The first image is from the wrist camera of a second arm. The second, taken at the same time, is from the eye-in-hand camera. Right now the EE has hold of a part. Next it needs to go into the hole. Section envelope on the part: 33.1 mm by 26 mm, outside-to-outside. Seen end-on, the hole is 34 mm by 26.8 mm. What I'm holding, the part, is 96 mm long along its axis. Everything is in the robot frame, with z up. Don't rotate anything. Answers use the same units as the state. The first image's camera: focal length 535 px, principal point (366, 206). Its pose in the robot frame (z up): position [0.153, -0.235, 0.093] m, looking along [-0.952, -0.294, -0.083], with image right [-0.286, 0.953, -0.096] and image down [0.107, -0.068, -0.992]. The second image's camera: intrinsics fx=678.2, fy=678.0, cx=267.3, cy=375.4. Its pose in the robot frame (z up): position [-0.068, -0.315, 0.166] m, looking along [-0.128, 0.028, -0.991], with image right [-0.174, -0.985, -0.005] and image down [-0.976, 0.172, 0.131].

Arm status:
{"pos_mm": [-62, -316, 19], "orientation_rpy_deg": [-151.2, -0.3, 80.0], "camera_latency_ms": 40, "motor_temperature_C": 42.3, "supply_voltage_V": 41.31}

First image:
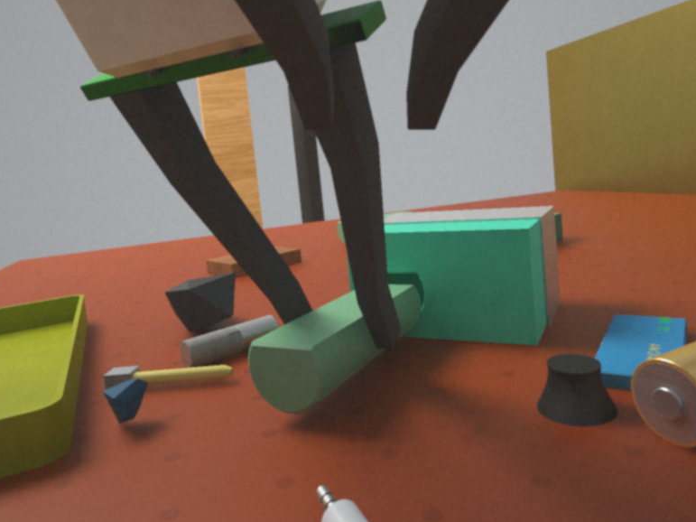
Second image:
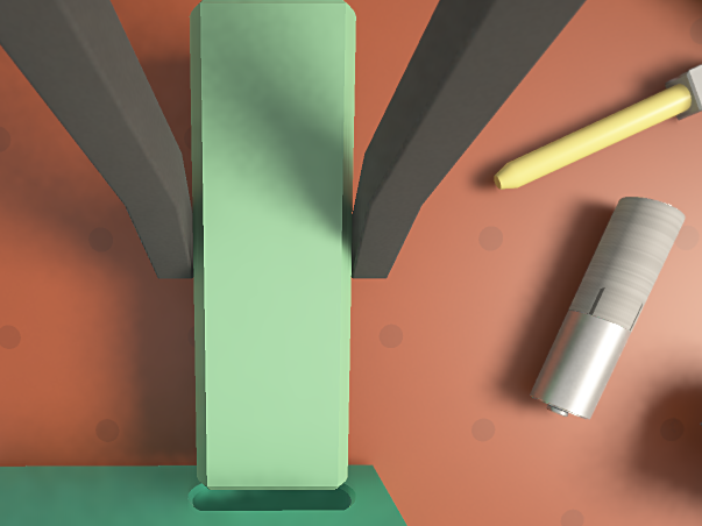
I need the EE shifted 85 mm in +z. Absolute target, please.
[-62, -316, 104]
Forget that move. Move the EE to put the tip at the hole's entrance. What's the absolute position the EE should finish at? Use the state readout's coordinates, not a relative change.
[-64, -316, 24]
